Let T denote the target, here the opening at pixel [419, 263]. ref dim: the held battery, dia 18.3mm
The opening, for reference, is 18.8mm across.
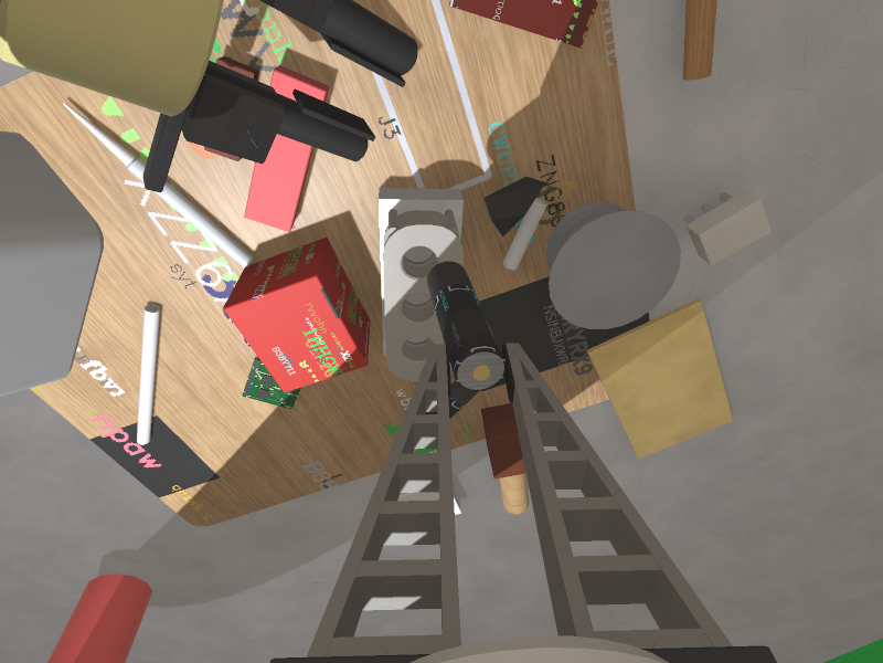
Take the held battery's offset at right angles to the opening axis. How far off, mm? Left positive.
-11.7 mm
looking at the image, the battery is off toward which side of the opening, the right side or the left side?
the right side
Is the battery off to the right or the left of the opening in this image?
The right
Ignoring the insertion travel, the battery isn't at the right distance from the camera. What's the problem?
It's too close to the camera.
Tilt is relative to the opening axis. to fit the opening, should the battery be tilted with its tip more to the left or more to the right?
right
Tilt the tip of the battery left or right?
Right
